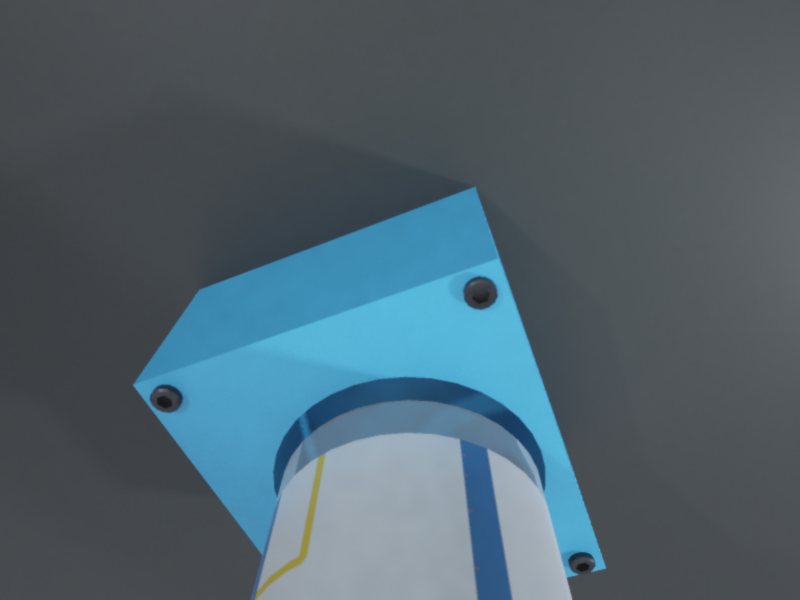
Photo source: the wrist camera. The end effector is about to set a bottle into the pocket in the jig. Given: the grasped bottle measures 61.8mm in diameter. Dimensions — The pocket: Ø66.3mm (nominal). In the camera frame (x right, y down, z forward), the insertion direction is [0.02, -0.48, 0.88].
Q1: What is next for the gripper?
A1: It's lined up and straight, so push it straight in.

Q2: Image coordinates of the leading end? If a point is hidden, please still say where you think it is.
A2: (411, 496)

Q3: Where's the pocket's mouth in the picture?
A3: (409, 487)

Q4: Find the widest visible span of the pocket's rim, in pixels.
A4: 271 px

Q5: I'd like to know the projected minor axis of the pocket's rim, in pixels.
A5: 198 px

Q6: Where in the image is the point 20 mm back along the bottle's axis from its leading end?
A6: (411, 570)

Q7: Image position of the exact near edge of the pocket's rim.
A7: (408, 377)

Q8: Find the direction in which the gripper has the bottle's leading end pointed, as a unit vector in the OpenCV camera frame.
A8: [0.02, -0.48, 0.88]

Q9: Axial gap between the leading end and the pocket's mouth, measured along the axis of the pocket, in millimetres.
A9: 2.5 mm

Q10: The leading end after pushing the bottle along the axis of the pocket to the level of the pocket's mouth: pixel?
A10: (410, 488)

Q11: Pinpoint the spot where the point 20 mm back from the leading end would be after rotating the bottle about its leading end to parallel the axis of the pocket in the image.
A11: (411, 570)
